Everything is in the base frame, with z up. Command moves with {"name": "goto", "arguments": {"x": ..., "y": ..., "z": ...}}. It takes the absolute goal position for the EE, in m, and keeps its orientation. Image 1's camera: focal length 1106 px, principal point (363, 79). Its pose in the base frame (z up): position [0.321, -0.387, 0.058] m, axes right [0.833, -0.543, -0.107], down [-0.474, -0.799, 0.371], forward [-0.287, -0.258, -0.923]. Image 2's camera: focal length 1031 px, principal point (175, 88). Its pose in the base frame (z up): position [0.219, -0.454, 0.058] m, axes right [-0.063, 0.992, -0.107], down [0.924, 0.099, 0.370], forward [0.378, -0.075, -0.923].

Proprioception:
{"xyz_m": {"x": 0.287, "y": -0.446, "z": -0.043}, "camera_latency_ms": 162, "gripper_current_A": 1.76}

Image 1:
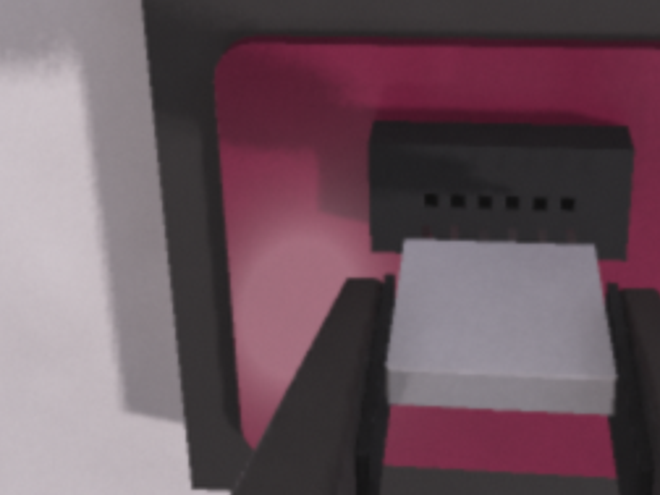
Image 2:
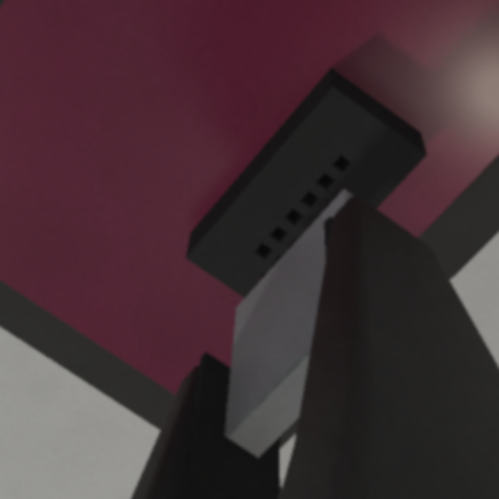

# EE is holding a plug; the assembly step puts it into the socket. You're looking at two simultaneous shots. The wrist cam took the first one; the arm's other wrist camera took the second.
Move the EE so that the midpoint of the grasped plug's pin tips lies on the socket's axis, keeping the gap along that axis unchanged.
{"name": "goto", "arguments": {"x": 0.287, "y": -0.446, "z": -0.043}}
